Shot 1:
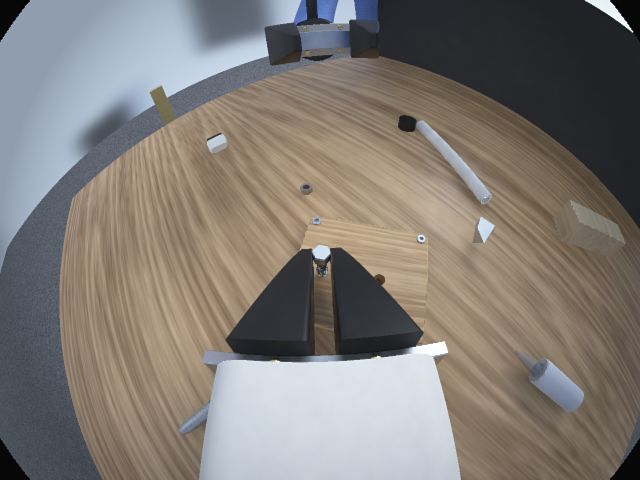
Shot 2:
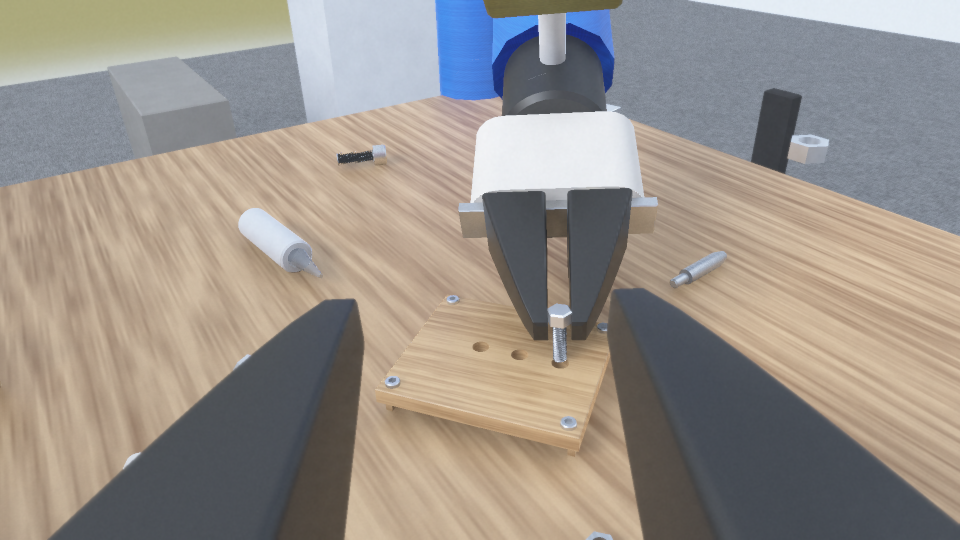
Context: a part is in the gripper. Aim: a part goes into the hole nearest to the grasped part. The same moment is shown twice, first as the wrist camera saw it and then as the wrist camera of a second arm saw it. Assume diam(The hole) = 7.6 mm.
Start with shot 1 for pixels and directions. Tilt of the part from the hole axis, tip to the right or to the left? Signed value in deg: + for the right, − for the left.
-2.2
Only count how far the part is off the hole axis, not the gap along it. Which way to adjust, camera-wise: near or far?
Far.
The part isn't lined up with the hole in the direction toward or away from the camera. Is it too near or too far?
Too near
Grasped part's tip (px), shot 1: [322, 272]
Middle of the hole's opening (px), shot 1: [322, 268]
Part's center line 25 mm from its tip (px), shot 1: [321, 252]
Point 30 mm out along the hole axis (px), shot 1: [318, 243]
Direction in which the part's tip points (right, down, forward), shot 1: [0.03, 0.55, 0.84]
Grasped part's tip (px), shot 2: [559, 358]
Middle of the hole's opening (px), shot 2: [560, 363]
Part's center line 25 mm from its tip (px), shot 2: [559, 310]
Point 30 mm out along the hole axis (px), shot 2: [562, 304]
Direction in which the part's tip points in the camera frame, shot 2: [0.07, 0.86, 0.51]
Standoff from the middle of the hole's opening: 0 mm
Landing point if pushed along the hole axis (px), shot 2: [559, 359]
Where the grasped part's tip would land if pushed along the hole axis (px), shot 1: [322, 272]
